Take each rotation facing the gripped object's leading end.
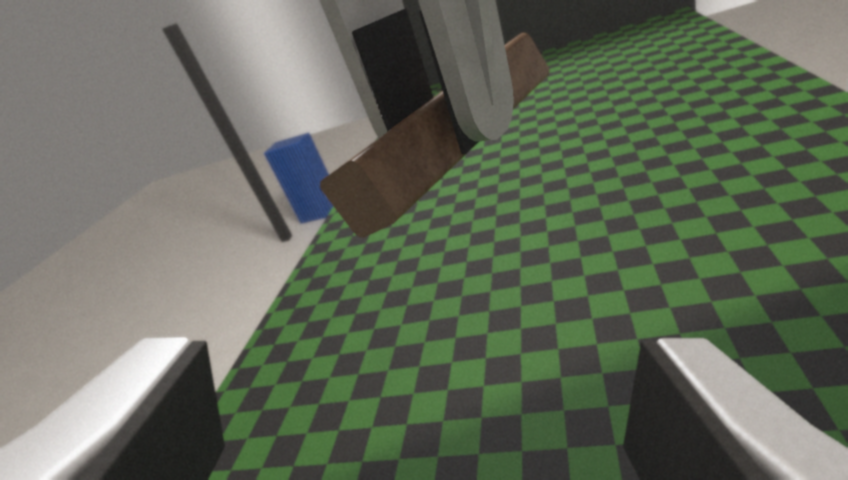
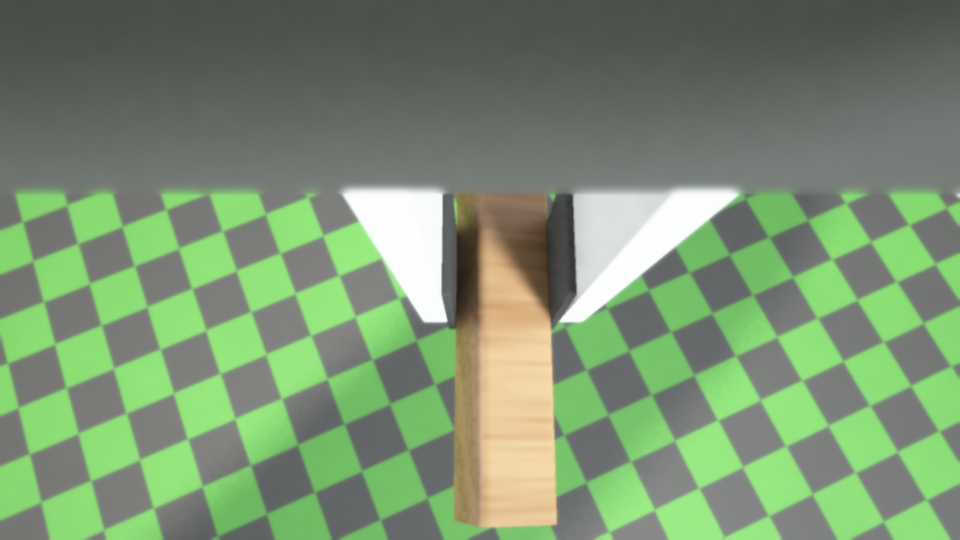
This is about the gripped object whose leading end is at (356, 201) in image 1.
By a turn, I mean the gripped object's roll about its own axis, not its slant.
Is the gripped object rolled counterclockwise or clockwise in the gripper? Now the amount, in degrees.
counterclockwise, 21°
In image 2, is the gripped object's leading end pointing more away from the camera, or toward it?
away
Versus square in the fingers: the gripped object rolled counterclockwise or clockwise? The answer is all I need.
counterclockwise
